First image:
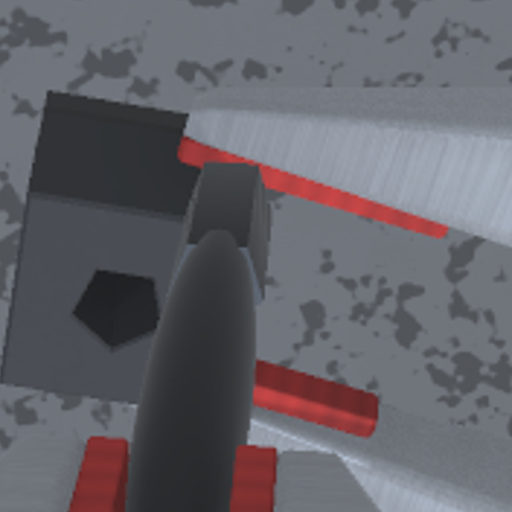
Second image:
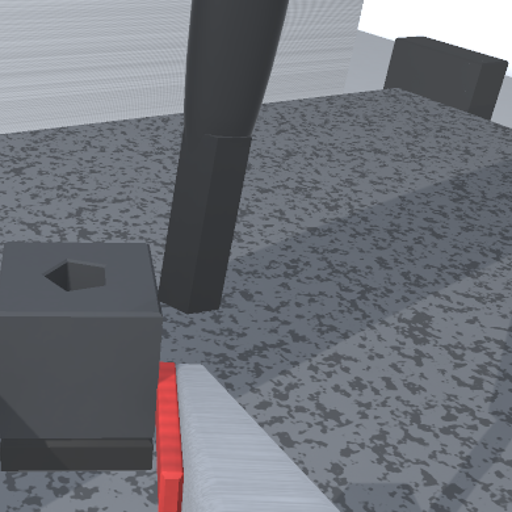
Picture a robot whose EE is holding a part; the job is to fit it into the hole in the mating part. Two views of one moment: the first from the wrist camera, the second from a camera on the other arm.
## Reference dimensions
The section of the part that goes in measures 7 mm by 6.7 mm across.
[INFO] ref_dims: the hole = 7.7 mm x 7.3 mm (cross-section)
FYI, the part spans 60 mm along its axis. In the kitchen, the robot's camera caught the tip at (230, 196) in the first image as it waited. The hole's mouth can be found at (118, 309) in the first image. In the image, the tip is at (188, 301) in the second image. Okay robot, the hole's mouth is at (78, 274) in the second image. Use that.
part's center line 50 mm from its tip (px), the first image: (182, 483)
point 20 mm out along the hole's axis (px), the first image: (107, 436)
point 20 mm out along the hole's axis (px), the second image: (79, 109)
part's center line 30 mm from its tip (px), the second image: (236, 23)
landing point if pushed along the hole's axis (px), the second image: (187, 305)
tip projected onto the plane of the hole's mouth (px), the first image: (230, 193)
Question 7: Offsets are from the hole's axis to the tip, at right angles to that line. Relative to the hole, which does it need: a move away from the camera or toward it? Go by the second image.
away
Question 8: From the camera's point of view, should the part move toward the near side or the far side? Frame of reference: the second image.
Toward the far side.
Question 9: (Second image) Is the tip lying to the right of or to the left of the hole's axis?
right
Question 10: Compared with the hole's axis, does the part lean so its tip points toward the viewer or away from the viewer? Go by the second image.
toward
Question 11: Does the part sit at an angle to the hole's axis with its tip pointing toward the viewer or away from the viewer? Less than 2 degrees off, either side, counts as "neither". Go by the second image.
toward
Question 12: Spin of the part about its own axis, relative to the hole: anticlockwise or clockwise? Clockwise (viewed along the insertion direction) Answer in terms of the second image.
anticlockwise
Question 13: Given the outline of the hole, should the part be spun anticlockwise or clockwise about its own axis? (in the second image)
clockwise
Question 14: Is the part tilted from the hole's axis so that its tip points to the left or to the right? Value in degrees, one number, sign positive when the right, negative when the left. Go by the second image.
-4.7
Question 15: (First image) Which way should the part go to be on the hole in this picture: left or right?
left
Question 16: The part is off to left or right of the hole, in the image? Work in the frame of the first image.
Right
